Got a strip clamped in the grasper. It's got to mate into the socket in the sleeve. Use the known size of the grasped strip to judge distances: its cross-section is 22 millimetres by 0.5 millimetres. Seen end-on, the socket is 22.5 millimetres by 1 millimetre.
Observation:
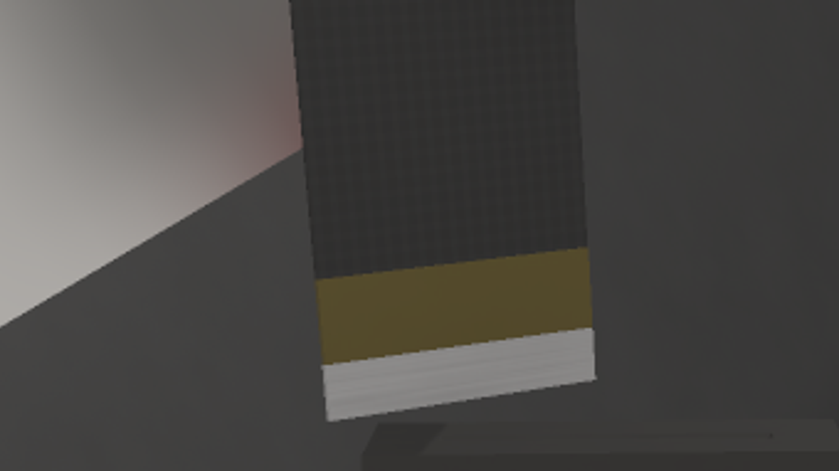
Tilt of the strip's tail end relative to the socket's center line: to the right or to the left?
left
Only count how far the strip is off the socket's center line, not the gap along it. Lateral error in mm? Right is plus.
-10.0 mm
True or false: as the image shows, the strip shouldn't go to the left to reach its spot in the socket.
True
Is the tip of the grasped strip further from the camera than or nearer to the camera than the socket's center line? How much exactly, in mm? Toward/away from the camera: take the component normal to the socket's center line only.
10.9 mm further
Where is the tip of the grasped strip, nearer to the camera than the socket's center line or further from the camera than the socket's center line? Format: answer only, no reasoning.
further
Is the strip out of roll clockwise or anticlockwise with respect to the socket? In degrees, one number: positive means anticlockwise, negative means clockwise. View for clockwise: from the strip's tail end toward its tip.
31.0
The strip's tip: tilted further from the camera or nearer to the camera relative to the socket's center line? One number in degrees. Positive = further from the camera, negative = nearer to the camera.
0.3
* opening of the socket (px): (606, 436)
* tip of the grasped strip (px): (465, 399)
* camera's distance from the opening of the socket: 15.2 cm
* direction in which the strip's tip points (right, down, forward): [0.04, 0.95, 0.31]
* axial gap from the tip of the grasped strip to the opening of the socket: 0.8 mm
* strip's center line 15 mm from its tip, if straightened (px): (459, 192)
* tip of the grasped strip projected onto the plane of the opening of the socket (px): (466, 409)
